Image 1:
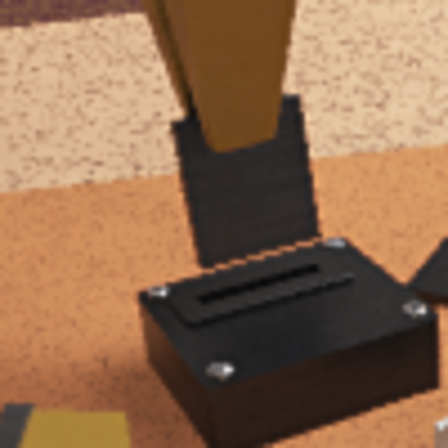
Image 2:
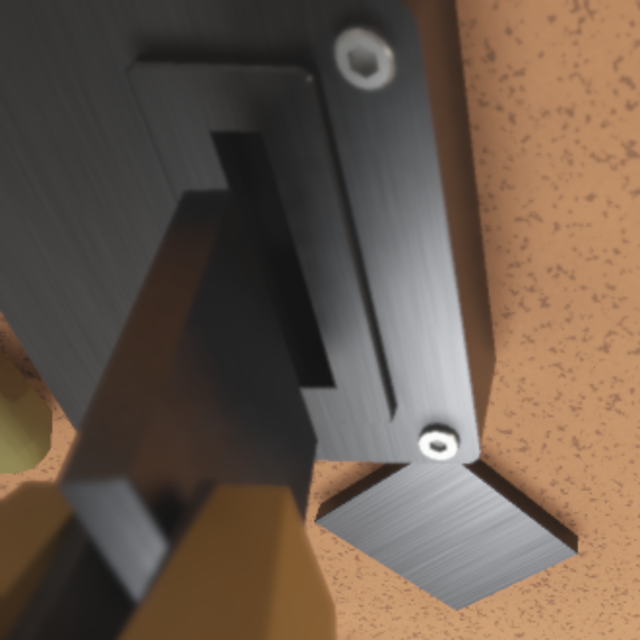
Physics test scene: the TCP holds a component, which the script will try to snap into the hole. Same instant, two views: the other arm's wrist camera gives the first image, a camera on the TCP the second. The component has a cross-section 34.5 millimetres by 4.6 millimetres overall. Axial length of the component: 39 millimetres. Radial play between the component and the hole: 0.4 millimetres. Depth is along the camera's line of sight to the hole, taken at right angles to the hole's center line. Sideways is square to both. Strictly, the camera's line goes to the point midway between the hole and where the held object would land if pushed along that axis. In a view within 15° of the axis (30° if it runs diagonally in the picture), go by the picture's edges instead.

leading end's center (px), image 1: [260, 252]
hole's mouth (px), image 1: [259, 283]
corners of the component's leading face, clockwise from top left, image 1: [197, 266], [315, 234], [322, 238], [202, 271]
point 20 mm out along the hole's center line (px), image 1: [252, 215]
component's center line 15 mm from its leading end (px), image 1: [251, 198]
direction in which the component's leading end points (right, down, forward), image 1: [0.14, 0.91, 0.39]
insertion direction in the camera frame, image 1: [0.08, 0.85, 0.52]
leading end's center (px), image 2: [260, 331]
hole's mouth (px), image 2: [281, 276]
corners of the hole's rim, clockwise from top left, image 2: [208, 130], [261, 132], [337, 389], [296, 388]
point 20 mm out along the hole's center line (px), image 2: [223, 388]
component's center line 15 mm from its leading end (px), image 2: [236, 423]
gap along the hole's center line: 9.1 mm
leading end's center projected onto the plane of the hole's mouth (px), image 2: [284, 284]
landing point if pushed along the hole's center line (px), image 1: [263, 282]
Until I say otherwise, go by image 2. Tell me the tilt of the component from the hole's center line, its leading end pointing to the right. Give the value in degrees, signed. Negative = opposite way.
-7
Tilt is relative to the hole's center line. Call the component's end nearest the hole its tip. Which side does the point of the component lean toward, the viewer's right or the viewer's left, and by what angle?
The viewer's left, 7°
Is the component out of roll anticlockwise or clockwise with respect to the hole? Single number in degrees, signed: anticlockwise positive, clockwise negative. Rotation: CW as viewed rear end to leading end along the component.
0
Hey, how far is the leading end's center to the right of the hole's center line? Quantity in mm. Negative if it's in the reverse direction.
0.7
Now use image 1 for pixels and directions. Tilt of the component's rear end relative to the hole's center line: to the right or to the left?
left
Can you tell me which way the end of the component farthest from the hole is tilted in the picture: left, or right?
Left
